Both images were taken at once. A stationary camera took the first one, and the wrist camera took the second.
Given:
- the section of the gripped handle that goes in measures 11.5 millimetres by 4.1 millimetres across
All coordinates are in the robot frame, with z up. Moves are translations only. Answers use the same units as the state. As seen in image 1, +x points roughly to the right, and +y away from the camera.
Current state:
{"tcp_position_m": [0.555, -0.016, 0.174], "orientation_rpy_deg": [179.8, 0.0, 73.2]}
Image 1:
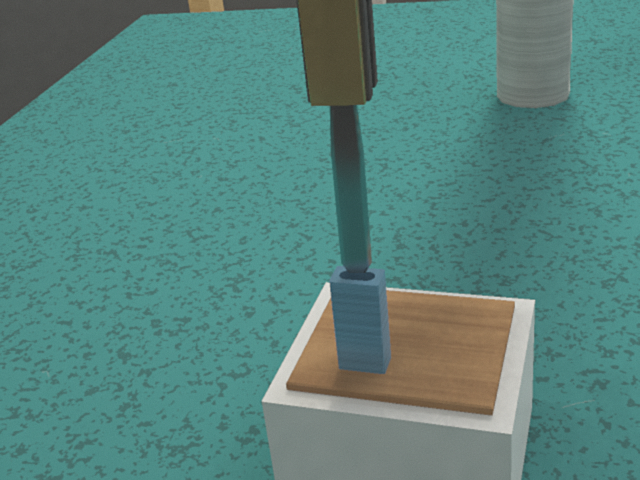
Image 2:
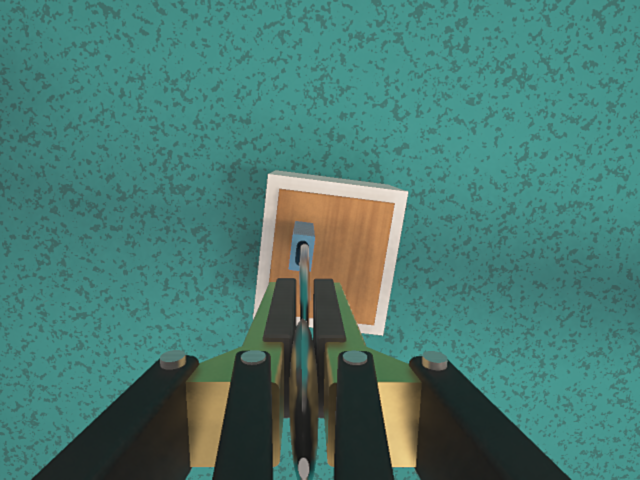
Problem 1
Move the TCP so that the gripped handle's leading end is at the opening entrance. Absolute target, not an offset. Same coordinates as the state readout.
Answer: [0.555, -0.018, 0.173]
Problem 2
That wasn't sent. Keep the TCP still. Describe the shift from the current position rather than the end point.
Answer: [0.000, 0.000, 0.000]
